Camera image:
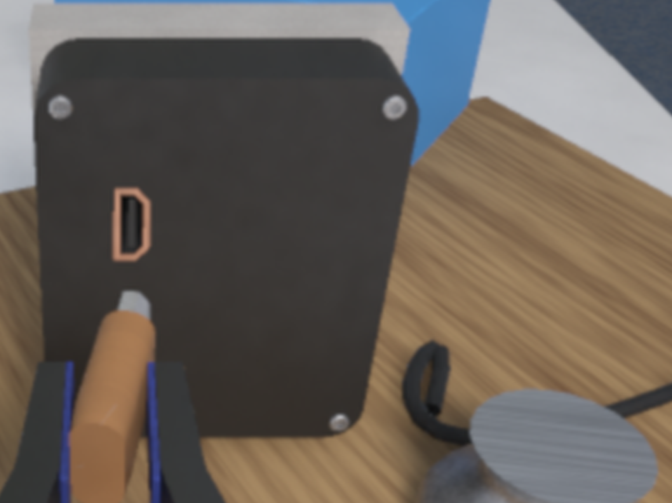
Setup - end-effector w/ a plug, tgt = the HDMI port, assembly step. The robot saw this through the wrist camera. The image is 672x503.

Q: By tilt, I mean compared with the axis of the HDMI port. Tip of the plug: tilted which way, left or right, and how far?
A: 10° to the right

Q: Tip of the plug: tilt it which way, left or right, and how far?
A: 10° to the left

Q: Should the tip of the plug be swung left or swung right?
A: It should be swung left.
